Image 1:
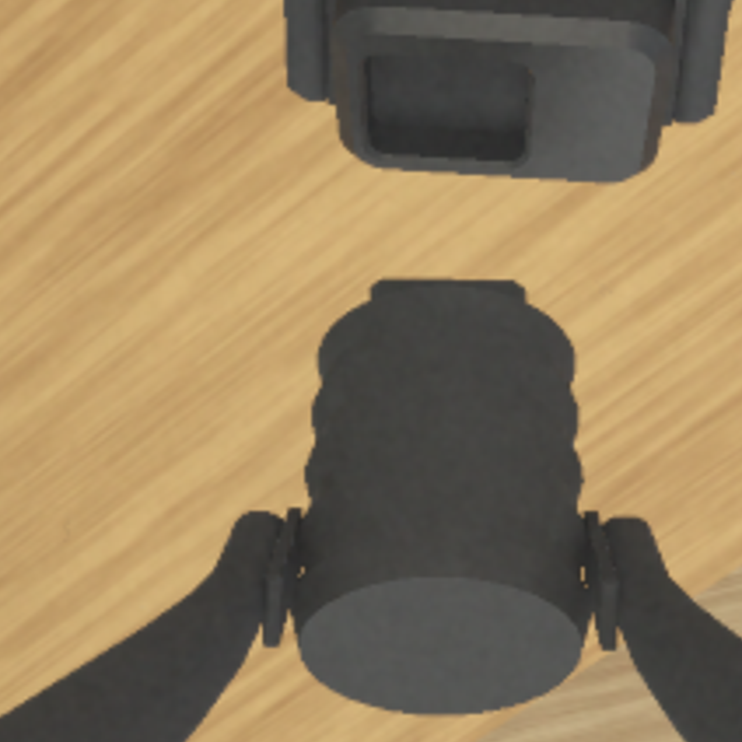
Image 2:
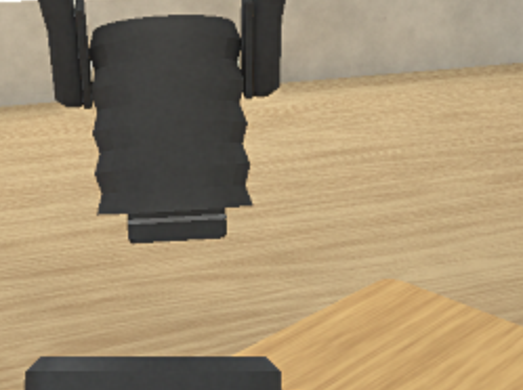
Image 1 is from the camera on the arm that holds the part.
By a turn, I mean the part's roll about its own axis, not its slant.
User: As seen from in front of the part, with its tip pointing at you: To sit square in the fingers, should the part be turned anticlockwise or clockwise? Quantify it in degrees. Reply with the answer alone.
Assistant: 0°
